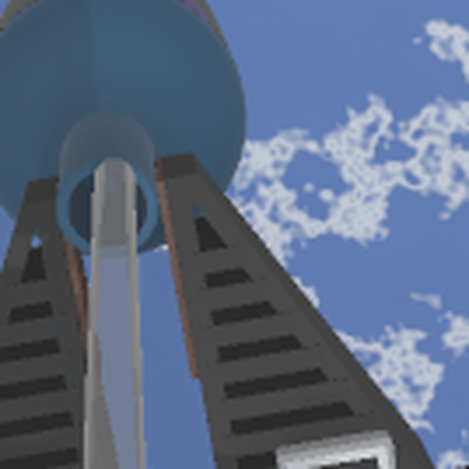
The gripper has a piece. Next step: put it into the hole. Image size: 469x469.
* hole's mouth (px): [107, 209]
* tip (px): [114, 177]
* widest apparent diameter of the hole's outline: 79 px
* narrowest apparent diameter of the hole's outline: 76 px
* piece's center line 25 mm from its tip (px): [114, 240]
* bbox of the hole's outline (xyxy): [68, 170, 147, 247]
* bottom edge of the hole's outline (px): [107, 247]
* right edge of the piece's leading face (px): [134, 177]
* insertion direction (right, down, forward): [0.00, -0.28, 0.96]
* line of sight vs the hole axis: 15 degrees
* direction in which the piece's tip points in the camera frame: [0.00, -0.34, 0.94]
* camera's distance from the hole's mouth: 22.4 cm
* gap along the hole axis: 0.3 mm
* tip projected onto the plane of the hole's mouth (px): [114, 177]
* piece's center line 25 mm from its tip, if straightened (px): [114, 227]

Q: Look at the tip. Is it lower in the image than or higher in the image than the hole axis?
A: higher

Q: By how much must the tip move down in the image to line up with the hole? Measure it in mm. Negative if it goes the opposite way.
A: 4.6

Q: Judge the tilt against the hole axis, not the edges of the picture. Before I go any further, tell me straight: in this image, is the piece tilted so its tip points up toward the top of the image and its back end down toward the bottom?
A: Yes
